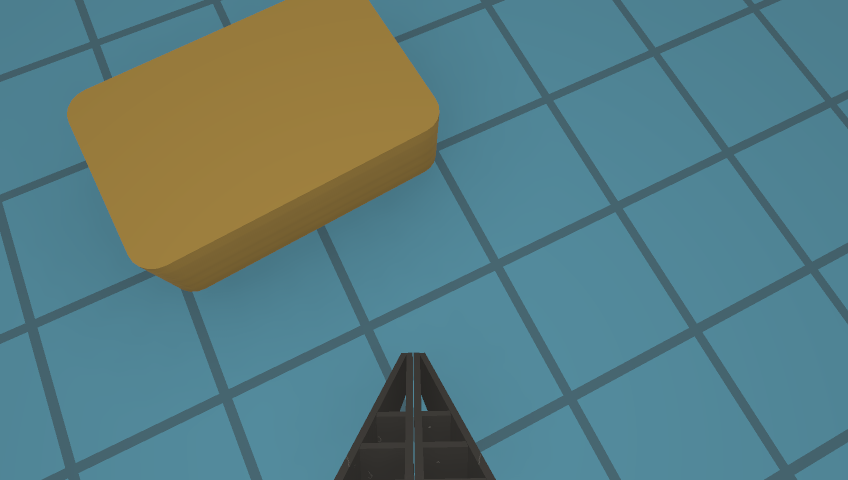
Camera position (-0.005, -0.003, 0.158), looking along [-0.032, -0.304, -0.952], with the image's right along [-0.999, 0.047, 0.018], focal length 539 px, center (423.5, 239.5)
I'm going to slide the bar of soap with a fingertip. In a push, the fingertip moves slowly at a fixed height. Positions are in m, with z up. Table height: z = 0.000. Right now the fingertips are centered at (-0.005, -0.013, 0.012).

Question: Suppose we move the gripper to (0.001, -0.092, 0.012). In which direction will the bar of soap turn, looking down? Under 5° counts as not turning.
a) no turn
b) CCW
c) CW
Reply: b
